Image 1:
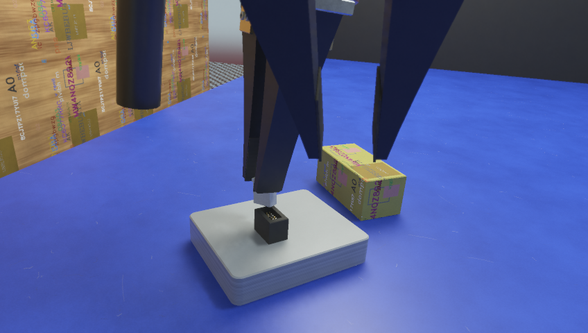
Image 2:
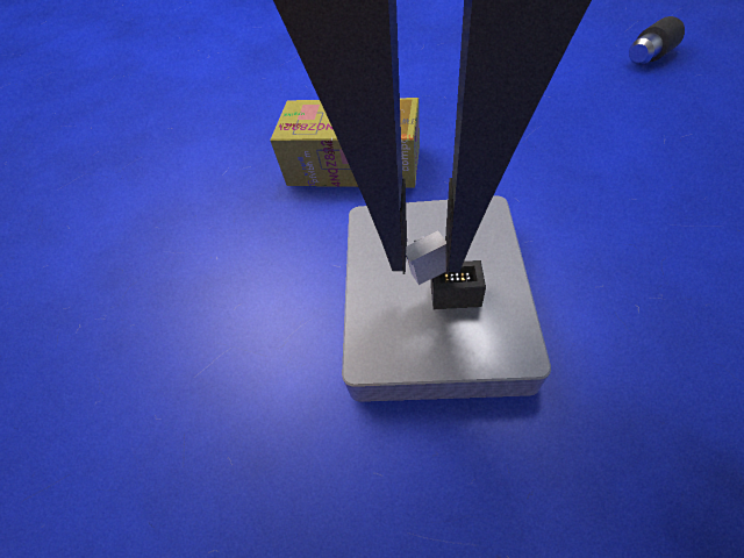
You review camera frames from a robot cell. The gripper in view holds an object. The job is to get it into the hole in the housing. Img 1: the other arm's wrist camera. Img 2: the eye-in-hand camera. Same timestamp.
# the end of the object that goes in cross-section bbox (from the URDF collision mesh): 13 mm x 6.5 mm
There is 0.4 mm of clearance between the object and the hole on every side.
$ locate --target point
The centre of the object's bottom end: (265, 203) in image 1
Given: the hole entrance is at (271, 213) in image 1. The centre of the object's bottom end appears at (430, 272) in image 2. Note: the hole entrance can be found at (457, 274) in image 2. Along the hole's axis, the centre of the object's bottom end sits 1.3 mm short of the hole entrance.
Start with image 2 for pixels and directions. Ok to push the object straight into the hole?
Not yet. Tilt the object's tail end 7° right, pivoting on its leading end. Twist it 23° clockwise, as seen from its tail end. Move the object 10.4 mm right. Then push it straight in.

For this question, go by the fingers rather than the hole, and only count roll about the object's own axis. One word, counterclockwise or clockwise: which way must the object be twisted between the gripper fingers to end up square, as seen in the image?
clockwise

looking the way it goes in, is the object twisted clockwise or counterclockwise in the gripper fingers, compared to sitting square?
counterclockwise

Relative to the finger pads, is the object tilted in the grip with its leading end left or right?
Right
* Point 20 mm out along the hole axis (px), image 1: (272, 182)
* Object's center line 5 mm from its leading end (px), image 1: (264, 196)
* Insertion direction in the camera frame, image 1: [-0.06, 0.92, 0.38]
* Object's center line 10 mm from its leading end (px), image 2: (426, 256)
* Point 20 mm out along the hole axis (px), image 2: (461, 240)
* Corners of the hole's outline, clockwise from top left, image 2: (438, 268), (474, 265), (477, 281), (440, 283)
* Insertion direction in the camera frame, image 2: [0.11, 0.57, 0.82]
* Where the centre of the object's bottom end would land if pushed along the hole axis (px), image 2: (430, 273)
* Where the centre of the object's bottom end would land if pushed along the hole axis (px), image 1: (265, 205)

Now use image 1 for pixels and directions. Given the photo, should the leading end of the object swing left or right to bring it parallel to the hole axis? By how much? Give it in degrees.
Left, 3°

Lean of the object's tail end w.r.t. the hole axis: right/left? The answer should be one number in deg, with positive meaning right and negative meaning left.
-3
